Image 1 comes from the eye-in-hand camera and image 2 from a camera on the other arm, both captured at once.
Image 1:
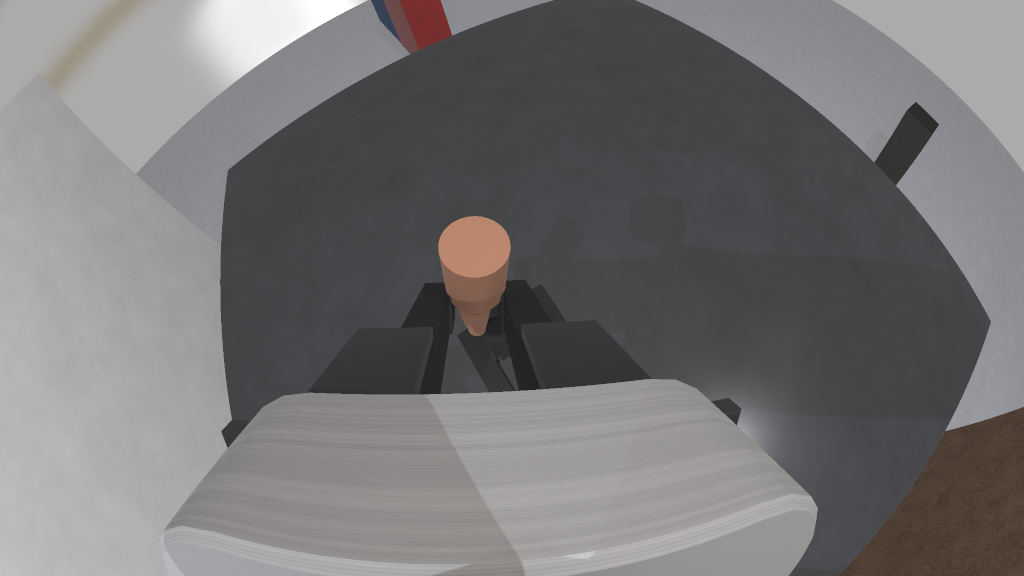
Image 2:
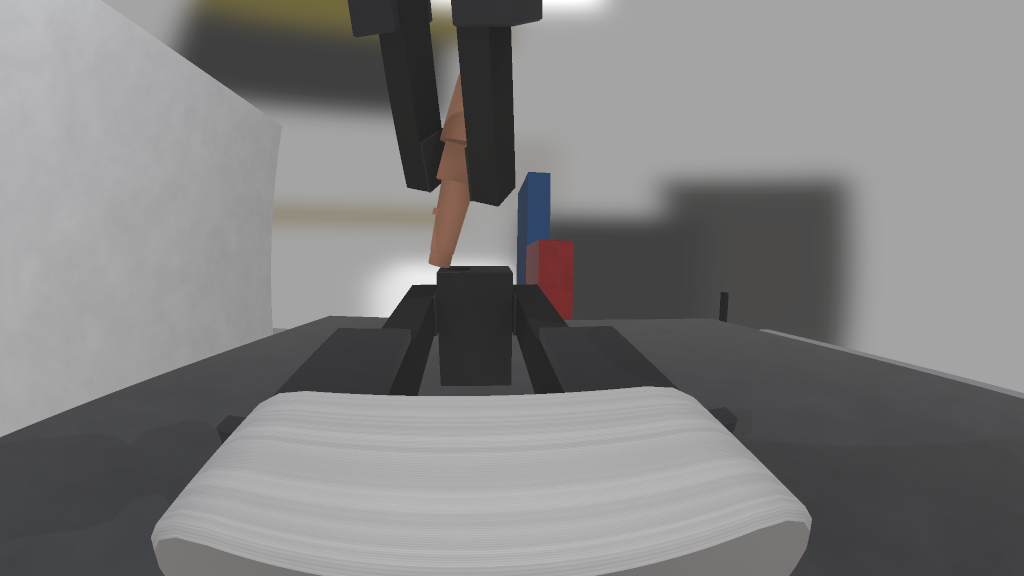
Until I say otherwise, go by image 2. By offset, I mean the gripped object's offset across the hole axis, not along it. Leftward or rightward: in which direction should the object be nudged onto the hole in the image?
Rightward

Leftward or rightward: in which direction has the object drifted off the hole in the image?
Leftward

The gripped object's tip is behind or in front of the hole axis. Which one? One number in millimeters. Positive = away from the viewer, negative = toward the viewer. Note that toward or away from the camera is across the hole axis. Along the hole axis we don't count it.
5

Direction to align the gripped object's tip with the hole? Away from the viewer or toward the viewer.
toward
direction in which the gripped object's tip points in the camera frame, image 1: [-0.07, 0.43, 0.90]
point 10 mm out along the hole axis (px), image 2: (458,247)
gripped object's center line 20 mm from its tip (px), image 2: (448,223)
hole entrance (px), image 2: (458,269)
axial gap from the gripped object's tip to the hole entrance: 1 mm
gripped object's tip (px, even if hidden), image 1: (476,327)
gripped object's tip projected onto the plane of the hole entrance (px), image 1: (477,328)
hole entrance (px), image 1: (494,325)
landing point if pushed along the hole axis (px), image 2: (439,267)
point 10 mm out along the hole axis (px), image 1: (491,321)
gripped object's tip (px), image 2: (439,265)

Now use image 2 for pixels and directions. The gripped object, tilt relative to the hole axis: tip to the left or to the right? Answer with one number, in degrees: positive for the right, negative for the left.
-13

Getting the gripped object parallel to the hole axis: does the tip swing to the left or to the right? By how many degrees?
right, 13°
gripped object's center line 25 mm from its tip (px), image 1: (476,311)

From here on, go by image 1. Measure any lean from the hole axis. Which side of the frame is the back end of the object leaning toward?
Right
